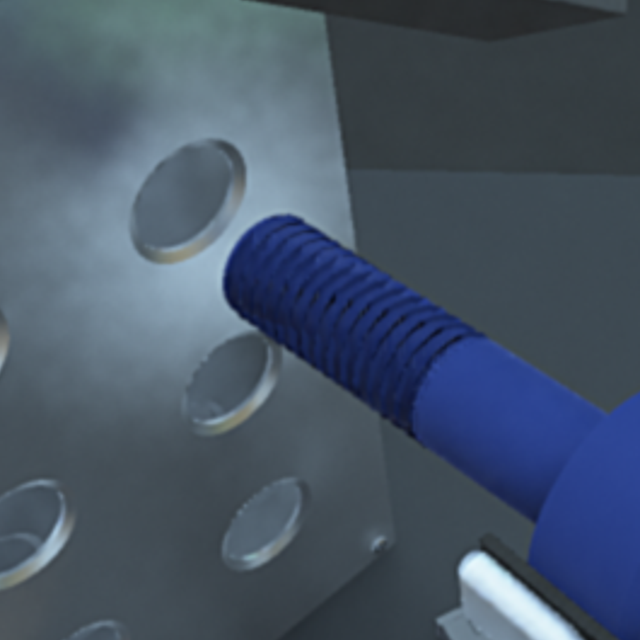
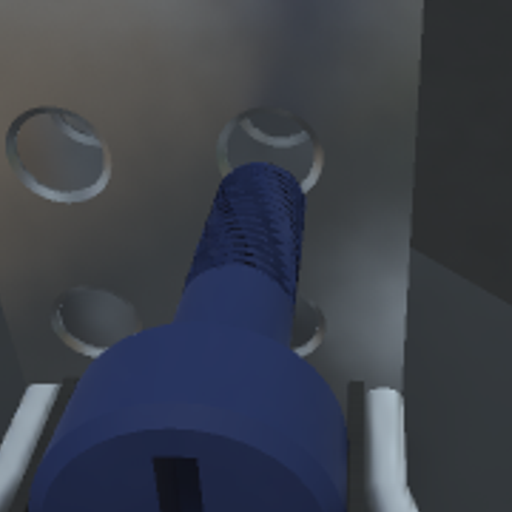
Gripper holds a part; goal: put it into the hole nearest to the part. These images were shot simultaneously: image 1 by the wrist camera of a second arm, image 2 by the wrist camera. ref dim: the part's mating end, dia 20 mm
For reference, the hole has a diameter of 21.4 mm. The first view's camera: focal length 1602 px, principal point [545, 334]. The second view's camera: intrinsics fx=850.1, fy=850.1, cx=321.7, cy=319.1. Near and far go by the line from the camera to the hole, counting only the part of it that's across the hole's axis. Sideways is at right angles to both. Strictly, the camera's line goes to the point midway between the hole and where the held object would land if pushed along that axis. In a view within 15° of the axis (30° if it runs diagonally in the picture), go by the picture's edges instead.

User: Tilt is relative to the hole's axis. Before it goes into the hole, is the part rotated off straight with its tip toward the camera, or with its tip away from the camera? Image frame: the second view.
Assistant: It's rotated with its tip away from the camera.
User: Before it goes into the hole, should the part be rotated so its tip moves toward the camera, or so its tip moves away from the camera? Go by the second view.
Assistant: It should be rotated so its tip moves toward the camera.
